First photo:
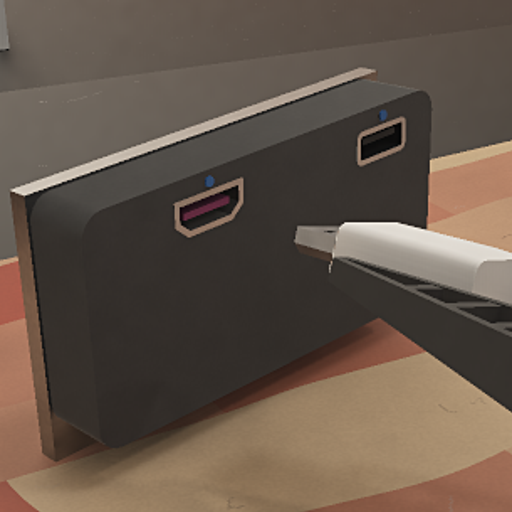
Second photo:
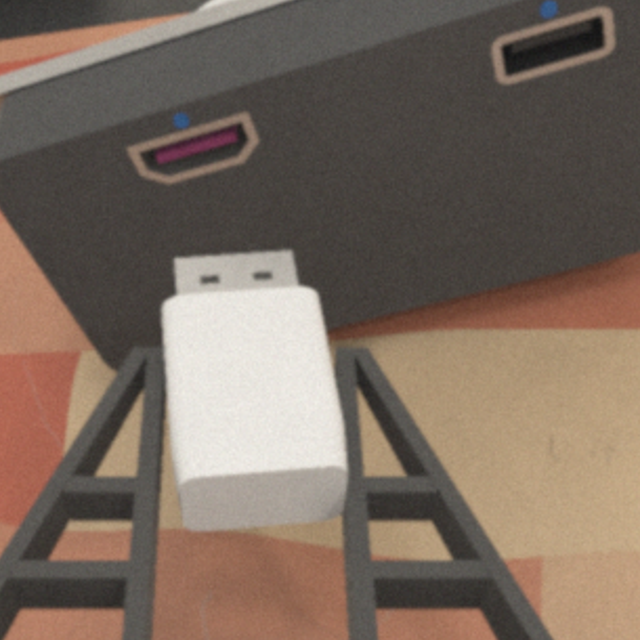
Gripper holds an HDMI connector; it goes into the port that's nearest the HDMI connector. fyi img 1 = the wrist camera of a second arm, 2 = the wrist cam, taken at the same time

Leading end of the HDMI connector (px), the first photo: (318, 239)
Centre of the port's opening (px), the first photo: (209, 209)
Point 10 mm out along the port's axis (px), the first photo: (248, 222)
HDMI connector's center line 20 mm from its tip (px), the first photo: (418, 267)
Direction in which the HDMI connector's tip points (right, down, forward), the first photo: [-0.65, -0.29, 0.70]
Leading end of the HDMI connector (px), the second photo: (233, 267)
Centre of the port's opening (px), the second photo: (196, 151)
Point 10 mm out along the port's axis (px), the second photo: (196, 201)
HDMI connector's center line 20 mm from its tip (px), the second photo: (249, 392)
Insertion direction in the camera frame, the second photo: [-0.03, -0.78, 0.62]
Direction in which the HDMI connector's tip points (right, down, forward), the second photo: [-0.10, -0.77, 0.63]
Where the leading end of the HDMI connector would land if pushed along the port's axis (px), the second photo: (230, 150)
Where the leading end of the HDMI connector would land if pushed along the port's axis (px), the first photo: (227, 209)

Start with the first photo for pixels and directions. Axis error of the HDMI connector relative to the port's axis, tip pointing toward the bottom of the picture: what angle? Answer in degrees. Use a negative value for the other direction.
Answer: 2

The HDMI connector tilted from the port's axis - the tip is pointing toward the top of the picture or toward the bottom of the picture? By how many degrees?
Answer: 2° down

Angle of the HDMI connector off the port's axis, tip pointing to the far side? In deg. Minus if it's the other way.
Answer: -4

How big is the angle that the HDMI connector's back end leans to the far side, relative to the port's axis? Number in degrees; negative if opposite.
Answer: 4

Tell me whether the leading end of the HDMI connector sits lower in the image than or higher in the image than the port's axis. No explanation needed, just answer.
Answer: Higher

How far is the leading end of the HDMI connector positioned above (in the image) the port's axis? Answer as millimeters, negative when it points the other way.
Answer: 1

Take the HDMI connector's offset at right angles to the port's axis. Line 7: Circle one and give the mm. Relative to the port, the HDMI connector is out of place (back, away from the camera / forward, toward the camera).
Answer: Back, away from the camera, 4 mm

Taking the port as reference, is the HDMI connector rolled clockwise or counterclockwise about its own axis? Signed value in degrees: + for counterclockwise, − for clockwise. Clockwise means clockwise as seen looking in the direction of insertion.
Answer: -18

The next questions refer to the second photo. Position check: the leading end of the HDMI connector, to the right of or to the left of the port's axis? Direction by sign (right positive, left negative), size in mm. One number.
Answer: 5

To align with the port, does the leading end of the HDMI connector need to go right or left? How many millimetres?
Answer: 5 mm left

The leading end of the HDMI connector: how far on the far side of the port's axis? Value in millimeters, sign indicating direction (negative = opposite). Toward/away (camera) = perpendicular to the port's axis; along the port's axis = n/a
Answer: 0
